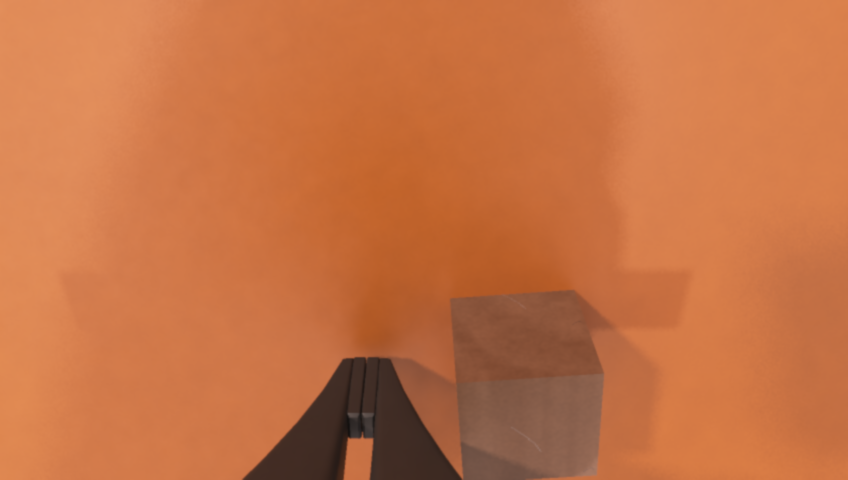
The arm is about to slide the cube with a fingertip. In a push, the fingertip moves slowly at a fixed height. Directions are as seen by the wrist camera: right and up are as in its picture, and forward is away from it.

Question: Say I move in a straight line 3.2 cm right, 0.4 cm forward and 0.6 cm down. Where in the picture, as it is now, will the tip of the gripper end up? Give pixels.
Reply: (526, 392)

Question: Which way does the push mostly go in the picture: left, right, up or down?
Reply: right

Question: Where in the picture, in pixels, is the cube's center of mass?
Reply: (520, 383)

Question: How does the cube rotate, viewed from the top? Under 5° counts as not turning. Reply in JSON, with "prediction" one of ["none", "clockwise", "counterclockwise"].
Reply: {"prediction": "counterclockwise"}
